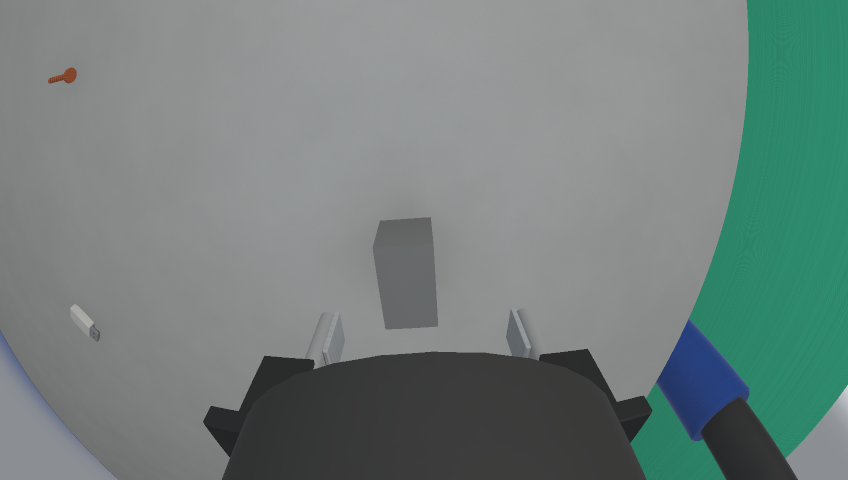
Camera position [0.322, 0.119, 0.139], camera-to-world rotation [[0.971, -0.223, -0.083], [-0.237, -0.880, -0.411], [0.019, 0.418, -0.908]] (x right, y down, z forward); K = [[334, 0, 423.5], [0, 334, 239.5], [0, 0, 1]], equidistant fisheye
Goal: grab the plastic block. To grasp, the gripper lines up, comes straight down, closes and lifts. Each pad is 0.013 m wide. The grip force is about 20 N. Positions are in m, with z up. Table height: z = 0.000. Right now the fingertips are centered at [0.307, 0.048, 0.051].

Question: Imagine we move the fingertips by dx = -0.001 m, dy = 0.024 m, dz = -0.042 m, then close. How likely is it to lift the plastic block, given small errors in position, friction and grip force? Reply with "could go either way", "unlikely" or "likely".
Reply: could go either way

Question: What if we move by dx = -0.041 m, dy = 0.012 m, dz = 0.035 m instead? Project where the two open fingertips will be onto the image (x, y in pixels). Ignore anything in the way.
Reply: [190, 384] and [373, 405]

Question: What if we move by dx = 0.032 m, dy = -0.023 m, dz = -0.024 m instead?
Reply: [442, 318] and [567, 310]

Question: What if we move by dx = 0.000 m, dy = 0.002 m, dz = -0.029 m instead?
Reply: [353, 277] and [491, 275]

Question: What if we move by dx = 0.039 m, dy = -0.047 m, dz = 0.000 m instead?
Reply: [476, 391] and [599, 376]

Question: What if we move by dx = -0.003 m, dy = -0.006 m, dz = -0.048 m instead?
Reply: [359, 273] and [479, 271]

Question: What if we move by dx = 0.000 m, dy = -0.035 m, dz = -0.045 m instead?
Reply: [383, 321] and [494, 318]

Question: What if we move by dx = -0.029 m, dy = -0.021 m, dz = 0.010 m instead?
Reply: [291, 391] and [441, 396]
